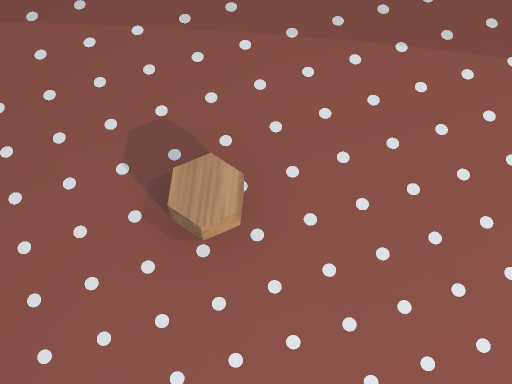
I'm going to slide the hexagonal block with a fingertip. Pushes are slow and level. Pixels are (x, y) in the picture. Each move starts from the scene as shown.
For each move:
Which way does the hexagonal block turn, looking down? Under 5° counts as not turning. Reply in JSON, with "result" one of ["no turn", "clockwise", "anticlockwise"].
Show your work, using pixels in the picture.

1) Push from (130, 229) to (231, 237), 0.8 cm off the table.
Center of mass: (207, 196)
Looking along the push, its line passes 2.2 cm right of the center of mass.
Pushing on the right turns it counterclockwise.
Answer: {"result": "anticlockwise"}

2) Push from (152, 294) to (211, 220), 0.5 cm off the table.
Center of mass: (207, 196)
Looking along the push, its line passes 0.9 cm right of the center of mass.
Pushing on the right turns it counterclockwise.
Answer: {"result": "anticlockwise"}
